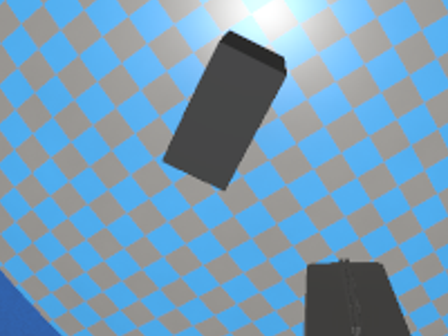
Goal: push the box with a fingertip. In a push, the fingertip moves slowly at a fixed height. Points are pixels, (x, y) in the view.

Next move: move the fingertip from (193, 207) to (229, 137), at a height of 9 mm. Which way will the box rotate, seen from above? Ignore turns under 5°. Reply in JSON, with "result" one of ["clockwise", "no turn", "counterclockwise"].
{"result": "counterclockwise"}
